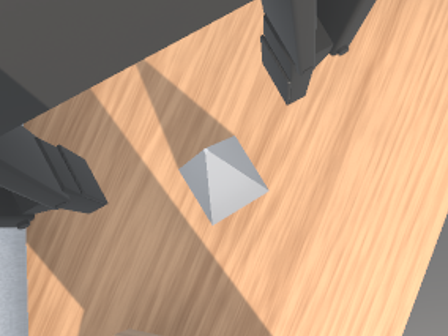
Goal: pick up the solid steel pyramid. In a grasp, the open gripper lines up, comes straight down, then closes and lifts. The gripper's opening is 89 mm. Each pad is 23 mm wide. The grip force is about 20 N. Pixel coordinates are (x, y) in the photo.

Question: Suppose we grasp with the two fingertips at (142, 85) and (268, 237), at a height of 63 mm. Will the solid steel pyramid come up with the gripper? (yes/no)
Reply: yes
